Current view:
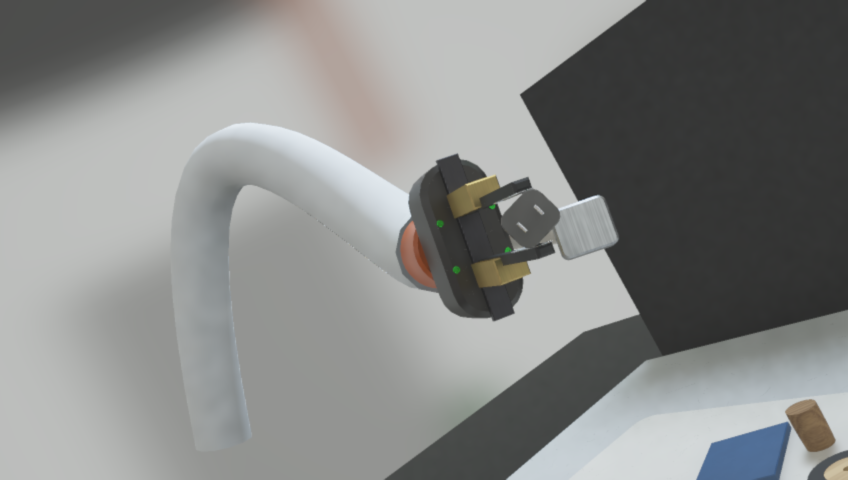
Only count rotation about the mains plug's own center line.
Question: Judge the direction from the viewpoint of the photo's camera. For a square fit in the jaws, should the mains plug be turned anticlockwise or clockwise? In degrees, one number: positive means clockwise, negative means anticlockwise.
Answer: 27
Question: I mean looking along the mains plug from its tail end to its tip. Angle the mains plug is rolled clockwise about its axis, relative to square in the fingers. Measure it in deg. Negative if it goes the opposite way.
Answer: 27
